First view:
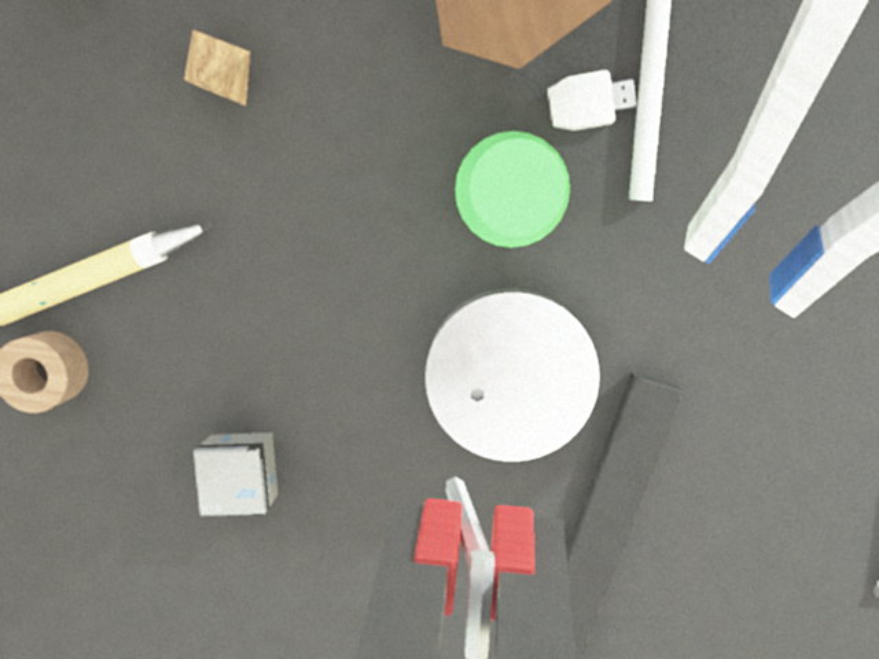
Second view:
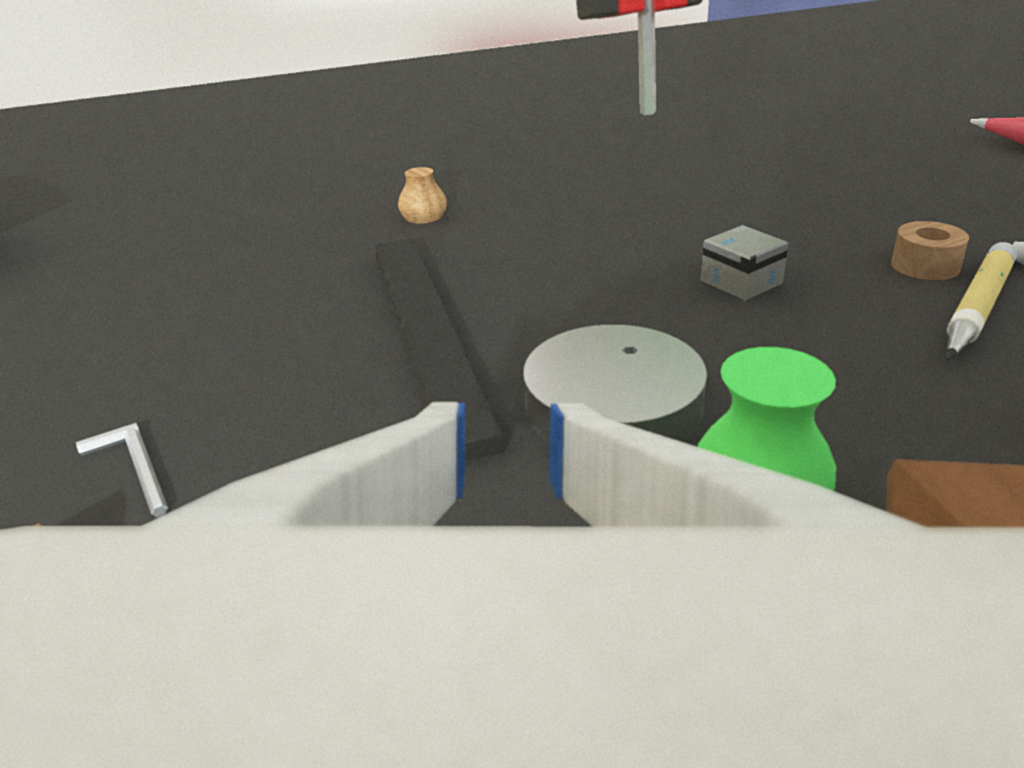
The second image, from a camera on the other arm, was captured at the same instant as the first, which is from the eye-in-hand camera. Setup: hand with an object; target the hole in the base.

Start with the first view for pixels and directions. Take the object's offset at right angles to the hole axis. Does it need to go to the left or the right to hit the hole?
right
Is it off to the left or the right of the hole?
left
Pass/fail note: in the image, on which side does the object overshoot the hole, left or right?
Left
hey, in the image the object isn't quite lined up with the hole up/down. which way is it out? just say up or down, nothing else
down
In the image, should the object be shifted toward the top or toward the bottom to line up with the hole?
Toward the top
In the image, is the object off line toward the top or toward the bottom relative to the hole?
Toward the bottom
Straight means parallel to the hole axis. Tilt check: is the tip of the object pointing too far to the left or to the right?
left
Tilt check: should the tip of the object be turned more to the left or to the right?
right
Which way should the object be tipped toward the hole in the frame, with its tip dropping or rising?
rising
